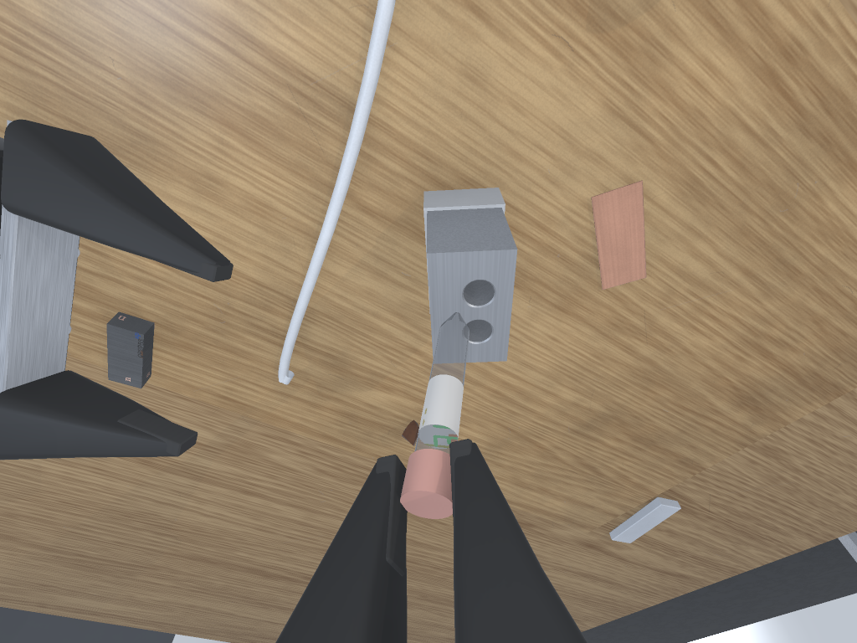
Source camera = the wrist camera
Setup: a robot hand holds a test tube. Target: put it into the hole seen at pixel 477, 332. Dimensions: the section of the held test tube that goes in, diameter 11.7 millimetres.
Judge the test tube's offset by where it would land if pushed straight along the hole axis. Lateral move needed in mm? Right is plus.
7.7 mm

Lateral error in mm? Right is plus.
-7.7 mm

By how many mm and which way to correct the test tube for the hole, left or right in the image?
7.7 mm right

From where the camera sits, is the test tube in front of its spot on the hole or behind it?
in front

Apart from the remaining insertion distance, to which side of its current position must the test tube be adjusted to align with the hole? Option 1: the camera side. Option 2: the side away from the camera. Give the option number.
2

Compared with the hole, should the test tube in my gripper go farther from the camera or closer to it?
It should go farther from the camera.

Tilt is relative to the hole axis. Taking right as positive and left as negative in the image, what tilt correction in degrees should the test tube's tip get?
-8.7°

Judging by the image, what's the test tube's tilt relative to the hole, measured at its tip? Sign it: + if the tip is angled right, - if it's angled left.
8.7°
